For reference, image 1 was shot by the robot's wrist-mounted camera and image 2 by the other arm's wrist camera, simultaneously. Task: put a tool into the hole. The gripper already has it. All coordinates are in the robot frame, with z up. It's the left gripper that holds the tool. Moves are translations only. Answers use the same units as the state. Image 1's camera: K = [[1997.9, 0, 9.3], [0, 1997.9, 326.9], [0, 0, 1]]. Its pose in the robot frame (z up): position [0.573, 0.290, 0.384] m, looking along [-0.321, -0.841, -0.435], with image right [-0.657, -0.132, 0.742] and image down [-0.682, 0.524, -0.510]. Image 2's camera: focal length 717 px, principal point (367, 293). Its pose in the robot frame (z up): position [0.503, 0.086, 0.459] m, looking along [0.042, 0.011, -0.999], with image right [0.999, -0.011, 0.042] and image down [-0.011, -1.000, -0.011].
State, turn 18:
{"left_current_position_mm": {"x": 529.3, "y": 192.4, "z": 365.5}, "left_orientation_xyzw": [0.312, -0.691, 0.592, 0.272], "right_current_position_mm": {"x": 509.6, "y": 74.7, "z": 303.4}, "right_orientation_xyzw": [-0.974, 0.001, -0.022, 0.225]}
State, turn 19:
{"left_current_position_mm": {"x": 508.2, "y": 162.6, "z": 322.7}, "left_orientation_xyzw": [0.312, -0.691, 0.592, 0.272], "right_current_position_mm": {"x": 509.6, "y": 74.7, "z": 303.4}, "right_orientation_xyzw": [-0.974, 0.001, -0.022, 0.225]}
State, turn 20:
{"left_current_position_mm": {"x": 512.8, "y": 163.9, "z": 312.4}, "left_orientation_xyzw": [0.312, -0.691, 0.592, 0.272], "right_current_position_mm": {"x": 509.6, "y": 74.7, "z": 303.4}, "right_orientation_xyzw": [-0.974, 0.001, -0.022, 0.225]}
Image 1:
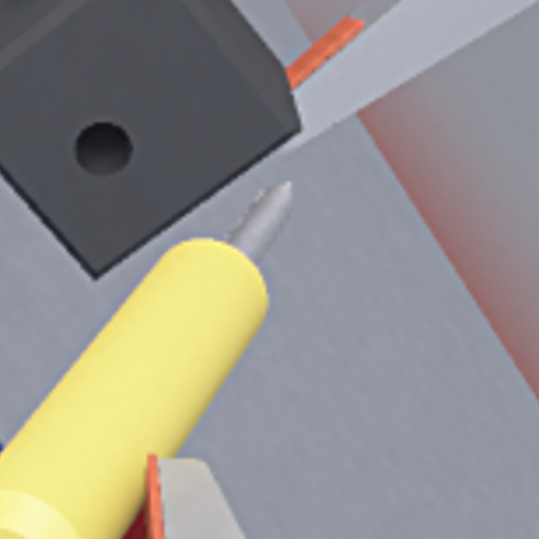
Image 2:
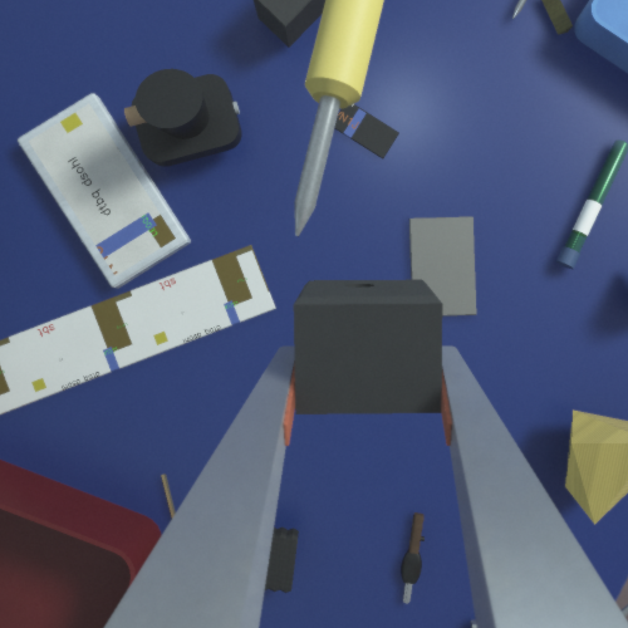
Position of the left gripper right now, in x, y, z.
{"x": 512.8, "y": 163.9, "z": 312.4}

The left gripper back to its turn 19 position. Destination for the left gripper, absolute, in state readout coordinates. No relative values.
{"x": 508.2, "y": 162.6, "z": 322.7}

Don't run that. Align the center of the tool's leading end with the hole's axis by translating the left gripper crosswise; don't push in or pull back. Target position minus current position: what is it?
{"x": 12.4, "y": 2.2, "z": -15.1}
